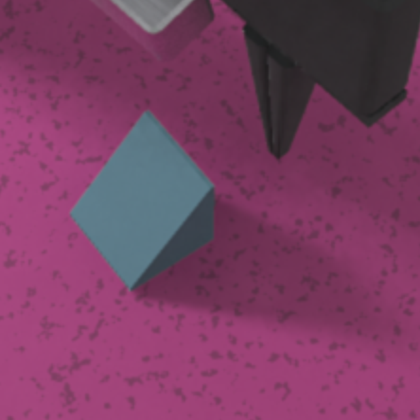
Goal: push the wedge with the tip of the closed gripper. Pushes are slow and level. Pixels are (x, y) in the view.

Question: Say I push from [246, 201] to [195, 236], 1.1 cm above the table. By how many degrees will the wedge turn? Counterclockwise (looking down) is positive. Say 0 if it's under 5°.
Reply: -27
